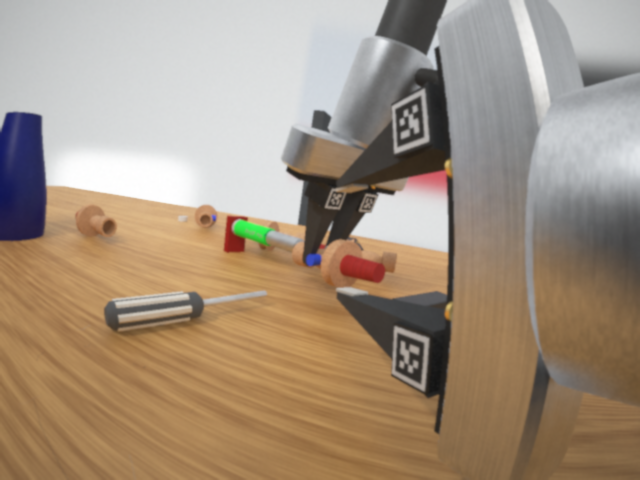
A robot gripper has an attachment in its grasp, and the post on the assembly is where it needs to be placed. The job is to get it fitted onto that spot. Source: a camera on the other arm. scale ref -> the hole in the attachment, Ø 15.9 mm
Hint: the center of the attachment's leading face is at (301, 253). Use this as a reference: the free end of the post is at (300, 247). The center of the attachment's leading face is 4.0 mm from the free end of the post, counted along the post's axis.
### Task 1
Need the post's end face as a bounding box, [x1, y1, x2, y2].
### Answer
[296, 241, 305, 253]

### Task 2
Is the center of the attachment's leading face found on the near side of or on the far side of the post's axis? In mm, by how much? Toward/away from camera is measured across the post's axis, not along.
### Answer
near side, 1.1 mm

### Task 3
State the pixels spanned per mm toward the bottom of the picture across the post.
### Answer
1.1

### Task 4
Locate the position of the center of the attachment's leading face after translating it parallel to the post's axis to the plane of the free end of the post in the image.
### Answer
(298, 252)

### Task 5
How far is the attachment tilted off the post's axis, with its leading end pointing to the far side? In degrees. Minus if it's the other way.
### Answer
+6

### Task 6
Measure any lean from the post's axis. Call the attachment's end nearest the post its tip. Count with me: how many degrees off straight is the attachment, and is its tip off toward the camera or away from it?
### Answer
6 degrees, away from the camera.

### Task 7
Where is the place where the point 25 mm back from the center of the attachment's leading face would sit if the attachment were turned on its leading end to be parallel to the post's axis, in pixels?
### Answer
(321, 260)

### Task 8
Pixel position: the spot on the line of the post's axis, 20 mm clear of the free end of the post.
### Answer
(316, 252)

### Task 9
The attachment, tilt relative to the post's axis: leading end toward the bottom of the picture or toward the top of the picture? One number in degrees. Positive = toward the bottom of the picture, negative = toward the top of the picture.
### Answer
+2

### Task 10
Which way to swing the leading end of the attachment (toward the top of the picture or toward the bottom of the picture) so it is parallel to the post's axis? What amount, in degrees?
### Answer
up, 2°

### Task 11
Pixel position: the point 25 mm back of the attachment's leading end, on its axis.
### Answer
(320, 258)
